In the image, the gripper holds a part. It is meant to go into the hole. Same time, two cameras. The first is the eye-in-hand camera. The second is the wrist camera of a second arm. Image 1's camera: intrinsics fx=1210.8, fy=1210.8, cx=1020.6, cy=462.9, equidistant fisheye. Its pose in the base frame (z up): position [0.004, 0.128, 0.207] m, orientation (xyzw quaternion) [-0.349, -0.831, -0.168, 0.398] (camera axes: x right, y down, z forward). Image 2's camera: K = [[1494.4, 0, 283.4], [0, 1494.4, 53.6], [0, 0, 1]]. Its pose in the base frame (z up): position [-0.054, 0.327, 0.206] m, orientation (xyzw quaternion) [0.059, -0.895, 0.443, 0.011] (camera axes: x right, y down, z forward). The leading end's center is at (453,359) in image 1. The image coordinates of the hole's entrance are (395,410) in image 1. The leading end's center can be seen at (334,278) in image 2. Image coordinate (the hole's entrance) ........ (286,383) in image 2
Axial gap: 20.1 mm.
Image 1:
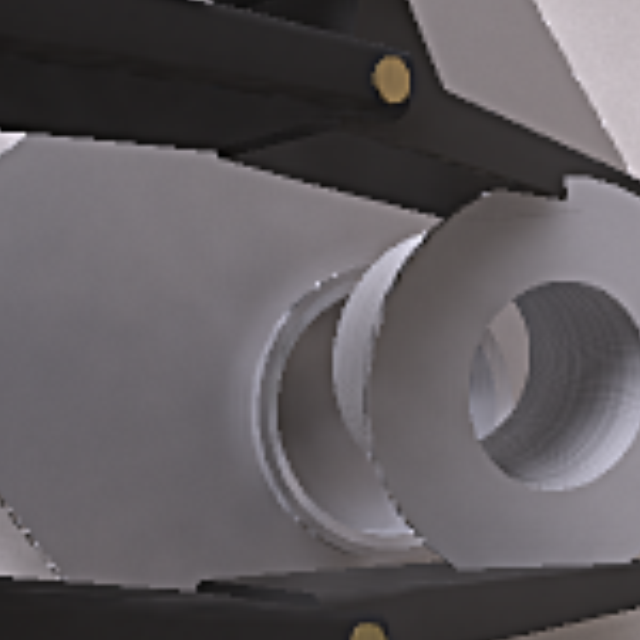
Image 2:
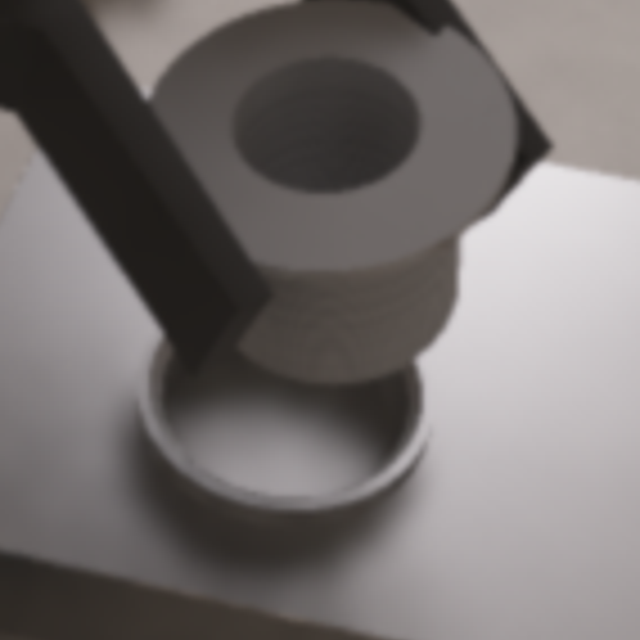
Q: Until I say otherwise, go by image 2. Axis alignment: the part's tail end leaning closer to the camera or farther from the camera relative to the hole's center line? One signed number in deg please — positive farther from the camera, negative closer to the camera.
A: -7
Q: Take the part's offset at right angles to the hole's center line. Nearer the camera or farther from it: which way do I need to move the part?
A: Nearer the camera.
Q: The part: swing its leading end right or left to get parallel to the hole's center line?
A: left
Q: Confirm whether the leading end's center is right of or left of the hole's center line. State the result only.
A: right
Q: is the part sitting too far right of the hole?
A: yes
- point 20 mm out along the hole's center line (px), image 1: (446,405)
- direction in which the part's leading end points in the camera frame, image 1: [-0.77, -0.16, 0.62]
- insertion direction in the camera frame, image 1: [-0.78, 0.00, 0.63]
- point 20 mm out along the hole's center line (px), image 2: (296,293)
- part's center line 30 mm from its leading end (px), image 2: (327,139)
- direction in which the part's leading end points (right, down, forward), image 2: [0.06, 0.73, 0.68]
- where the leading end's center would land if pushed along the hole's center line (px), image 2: (322,367)
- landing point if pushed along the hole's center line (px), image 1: (402,368)
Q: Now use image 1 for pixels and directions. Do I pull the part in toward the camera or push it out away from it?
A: Pull it in toward the camera, 2 mm.
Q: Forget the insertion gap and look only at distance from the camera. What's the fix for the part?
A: Move it toward the camera.
